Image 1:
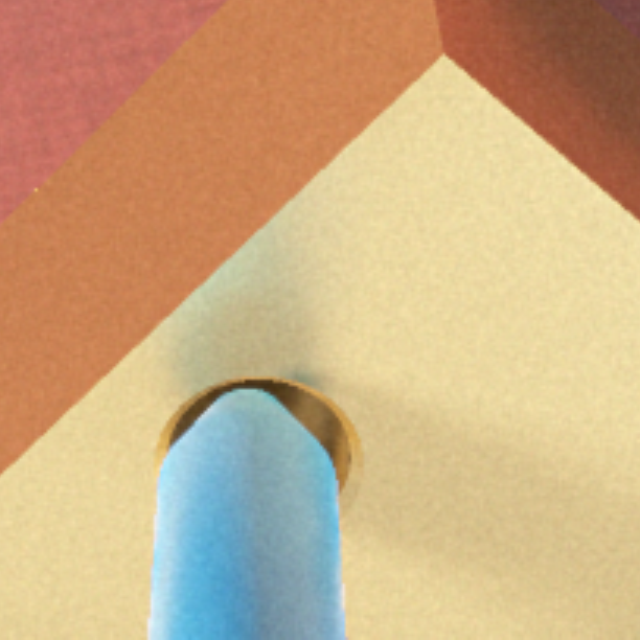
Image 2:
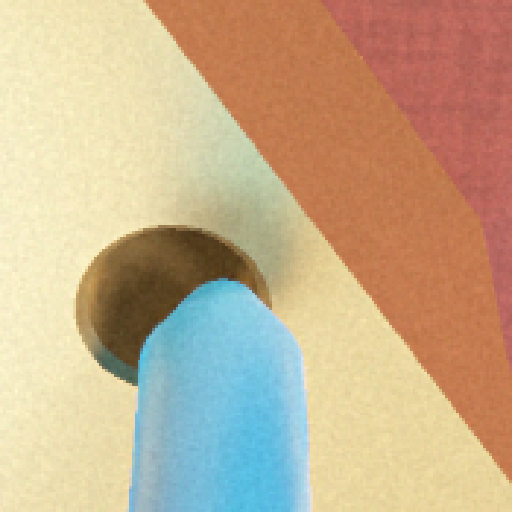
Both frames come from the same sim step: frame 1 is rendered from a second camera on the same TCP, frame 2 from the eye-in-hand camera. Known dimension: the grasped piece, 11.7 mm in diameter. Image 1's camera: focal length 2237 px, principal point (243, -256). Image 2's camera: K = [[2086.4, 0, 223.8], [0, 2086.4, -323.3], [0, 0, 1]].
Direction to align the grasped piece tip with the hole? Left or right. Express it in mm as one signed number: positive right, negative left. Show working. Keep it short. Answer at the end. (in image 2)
Tip at (222, 312), hole at (173, 310)
Gap along the axis ≈ 0.2 mm
Pushed straight in, it lands at (222, 311)
Its miss has a component of 49.7 px right
Scale that way ≈ 13.62 px/mm
Offset = 49.7 / 13.62 = 3.6 mm
Answer: -3.6
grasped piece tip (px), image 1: (247, 423)
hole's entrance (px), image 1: (259, 466)
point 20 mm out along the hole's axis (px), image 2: (164, 497)
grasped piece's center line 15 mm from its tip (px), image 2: (220, 447)
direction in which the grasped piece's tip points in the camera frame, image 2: [0.01, -0.31, 0.95]
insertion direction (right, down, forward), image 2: [0.01, -0.31, 0.95]
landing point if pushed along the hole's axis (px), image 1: (247, 422)
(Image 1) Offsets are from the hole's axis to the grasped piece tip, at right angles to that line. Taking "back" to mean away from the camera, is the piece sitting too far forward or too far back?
too far forward
